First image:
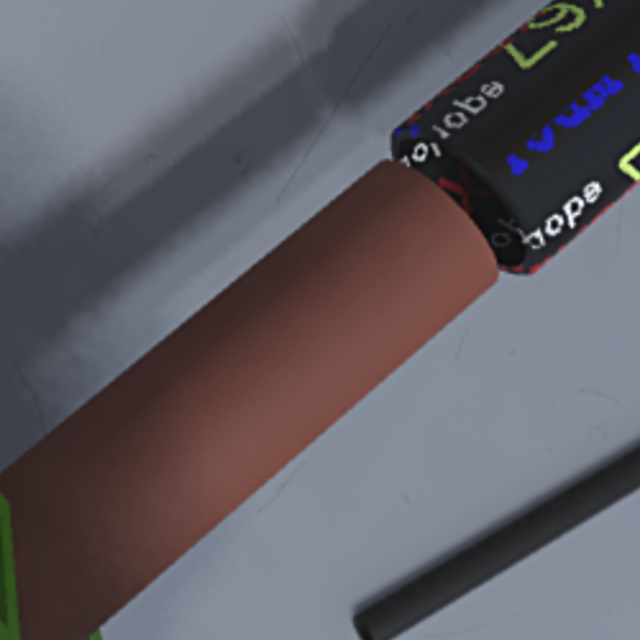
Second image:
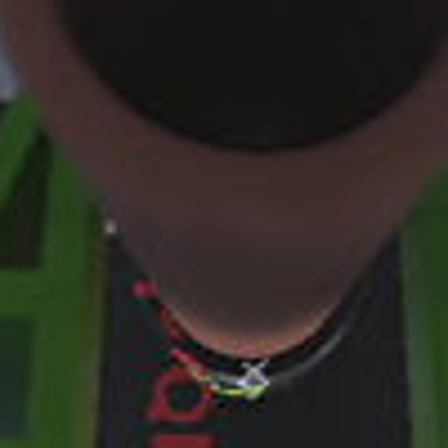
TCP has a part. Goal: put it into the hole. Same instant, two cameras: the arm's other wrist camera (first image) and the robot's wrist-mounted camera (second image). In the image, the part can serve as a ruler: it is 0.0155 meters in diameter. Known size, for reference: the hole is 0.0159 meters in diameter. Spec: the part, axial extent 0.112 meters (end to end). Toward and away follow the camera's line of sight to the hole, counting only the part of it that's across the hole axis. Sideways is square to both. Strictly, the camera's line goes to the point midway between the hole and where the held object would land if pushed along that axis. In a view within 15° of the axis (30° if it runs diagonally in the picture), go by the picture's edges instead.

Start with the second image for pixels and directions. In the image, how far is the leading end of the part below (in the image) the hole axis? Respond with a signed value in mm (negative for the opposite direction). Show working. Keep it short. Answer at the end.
Tip at (250, 235), hole at (250, 239)
Gap along the axis ≈ 3.3 mm
Pushed straight in, it lands at (250, 238)
Its miss has a component of 0.4 px toward the top of the picture
Scale that way ≈ 15.1 px/mm
Offset = 0.4 / 15.1 = 0.0 mm
So: 0.0
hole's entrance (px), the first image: (458, 201)
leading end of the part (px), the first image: (434, 222)
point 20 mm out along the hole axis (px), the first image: (309, 327)
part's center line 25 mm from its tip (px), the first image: (244, 382)
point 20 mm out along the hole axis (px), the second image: (250, 213)
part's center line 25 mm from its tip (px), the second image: (251, 203)
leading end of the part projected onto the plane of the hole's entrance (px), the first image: (458, 201)
